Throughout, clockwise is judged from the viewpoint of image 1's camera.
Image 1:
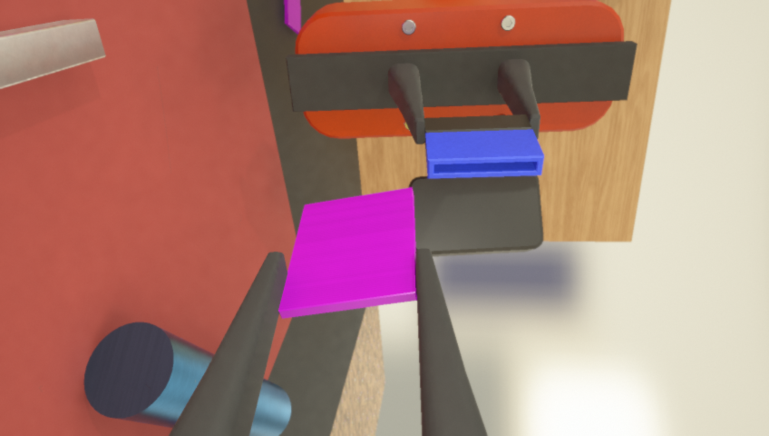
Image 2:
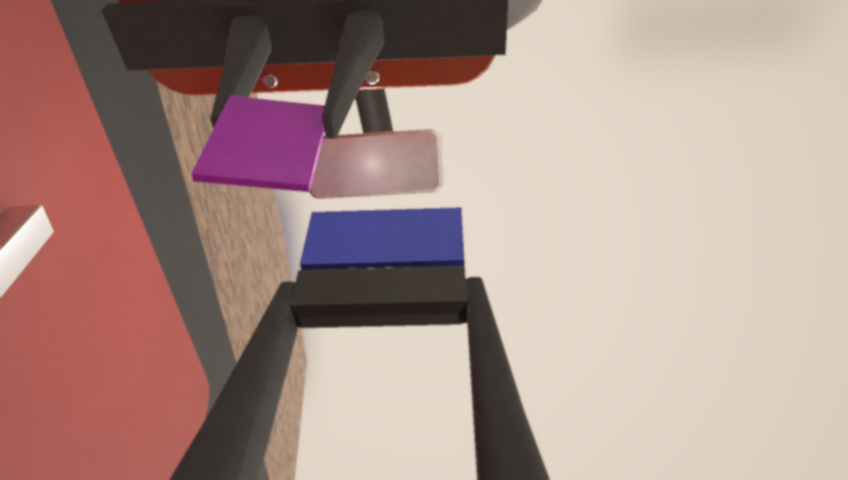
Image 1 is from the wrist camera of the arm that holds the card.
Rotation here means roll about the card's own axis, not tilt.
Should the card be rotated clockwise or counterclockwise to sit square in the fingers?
clockwise
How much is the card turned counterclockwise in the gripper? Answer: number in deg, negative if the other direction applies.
9
